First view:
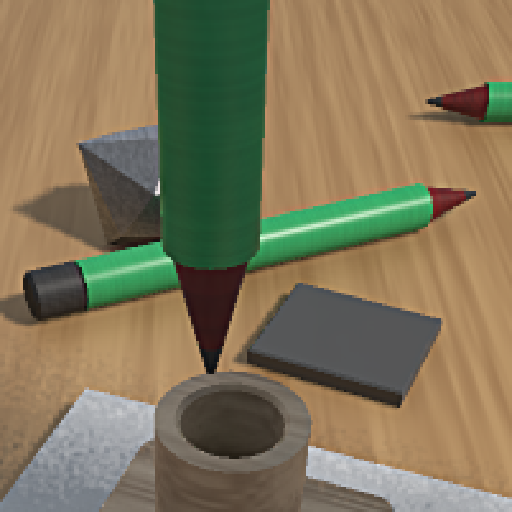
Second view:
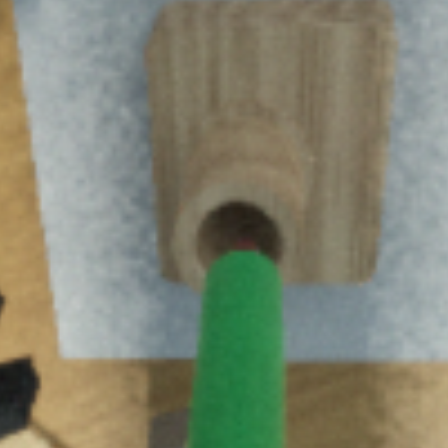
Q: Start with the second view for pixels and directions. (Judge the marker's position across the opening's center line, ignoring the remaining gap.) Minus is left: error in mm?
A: 1.3 mm
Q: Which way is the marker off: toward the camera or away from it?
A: Toward the camera, 4.4 mm.
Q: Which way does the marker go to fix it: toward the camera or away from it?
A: Away from the camera, 4.4 mm.
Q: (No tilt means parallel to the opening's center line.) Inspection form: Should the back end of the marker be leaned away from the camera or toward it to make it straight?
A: The back end should be leaned 2.4° away from the camera.
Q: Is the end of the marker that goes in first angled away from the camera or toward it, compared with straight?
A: away
